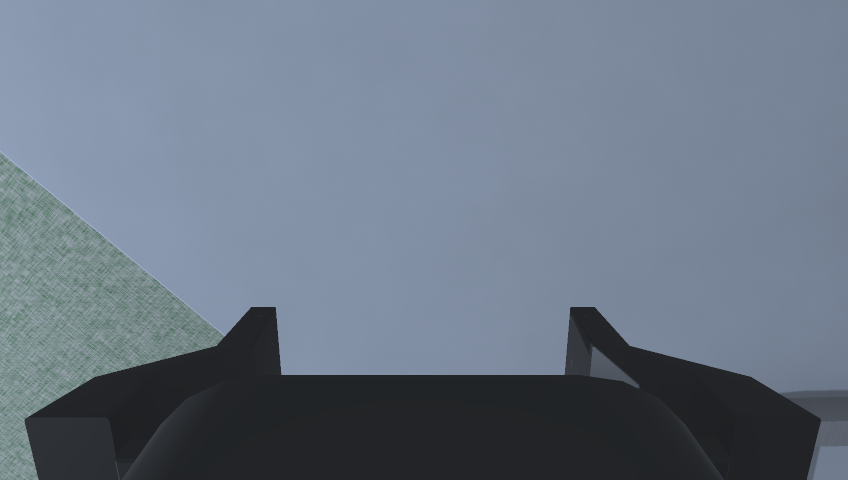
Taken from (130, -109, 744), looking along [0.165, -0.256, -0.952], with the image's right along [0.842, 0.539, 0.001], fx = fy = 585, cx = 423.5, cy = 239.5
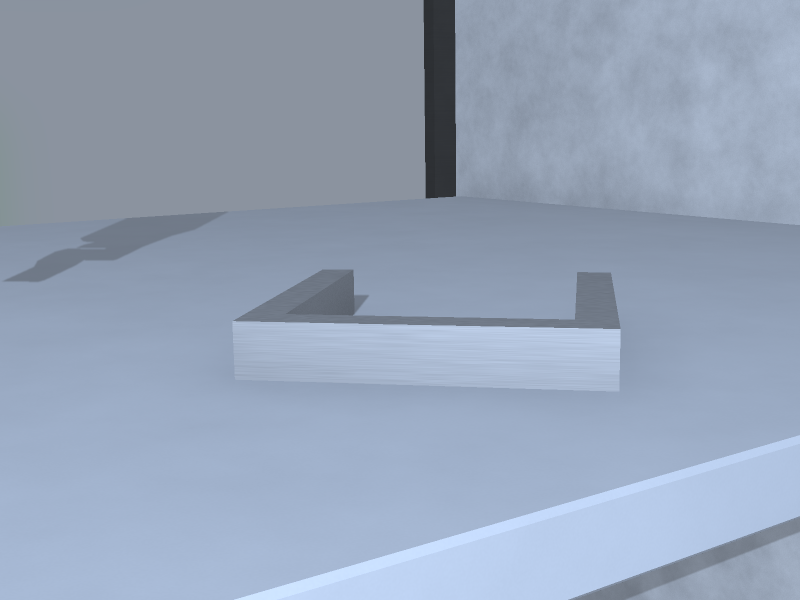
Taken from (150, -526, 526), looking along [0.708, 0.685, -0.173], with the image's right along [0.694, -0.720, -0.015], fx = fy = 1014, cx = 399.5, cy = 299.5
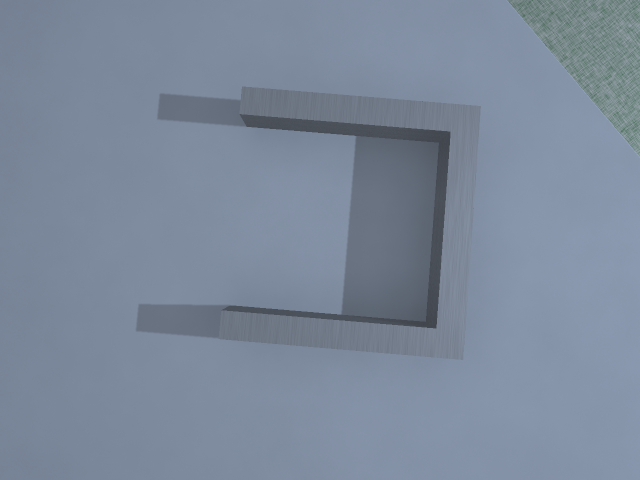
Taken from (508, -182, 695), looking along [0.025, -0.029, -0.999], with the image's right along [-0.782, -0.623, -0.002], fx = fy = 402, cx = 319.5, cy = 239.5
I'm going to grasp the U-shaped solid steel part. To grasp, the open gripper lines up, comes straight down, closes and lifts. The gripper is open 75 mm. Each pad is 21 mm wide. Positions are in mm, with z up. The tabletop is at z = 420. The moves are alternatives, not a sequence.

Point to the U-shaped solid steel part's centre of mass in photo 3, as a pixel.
(379, 225)

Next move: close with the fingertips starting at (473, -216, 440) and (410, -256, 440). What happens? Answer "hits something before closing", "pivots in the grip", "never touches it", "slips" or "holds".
slips

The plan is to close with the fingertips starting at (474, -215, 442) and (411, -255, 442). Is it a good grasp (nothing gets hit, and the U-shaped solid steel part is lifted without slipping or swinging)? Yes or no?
No
